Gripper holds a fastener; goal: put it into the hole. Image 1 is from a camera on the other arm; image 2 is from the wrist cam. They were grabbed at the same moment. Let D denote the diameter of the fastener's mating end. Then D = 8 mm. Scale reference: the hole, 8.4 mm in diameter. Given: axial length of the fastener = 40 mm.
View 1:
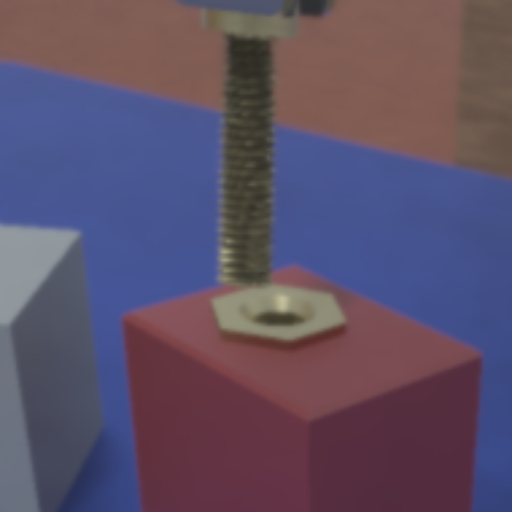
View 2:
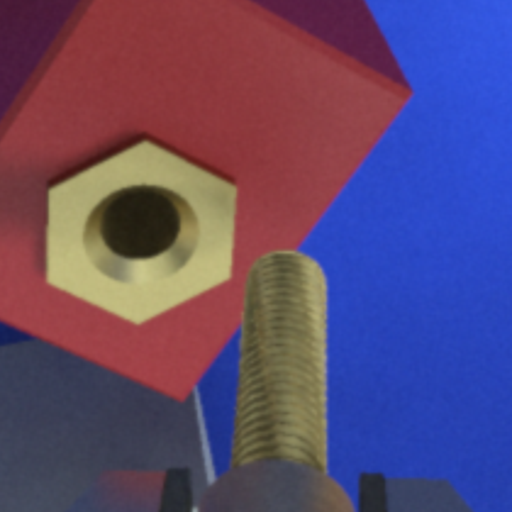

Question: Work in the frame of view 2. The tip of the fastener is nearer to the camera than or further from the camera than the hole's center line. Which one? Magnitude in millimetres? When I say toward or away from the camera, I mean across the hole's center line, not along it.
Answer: 2.6 mm further
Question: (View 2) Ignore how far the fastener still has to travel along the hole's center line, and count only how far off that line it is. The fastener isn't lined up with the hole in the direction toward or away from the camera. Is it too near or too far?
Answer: Too far
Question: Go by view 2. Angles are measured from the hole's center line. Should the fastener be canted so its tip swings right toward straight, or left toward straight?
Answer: Left
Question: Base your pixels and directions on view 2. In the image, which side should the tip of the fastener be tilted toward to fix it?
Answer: Left
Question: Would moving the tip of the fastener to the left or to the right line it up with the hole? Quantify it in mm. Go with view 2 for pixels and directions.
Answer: 13.3 mm left
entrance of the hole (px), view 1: (278, 310)
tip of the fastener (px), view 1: (245, 282)
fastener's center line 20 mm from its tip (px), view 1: (248, 132)
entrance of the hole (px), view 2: (141, 235)
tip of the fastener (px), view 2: (285, 281)
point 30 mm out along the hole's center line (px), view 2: (165, 431)
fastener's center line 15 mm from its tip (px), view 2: (281, 379)
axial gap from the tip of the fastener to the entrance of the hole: 9.4 mm
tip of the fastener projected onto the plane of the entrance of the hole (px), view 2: (271, 229)
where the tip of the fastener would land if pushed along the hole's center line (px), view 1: (248, 344)
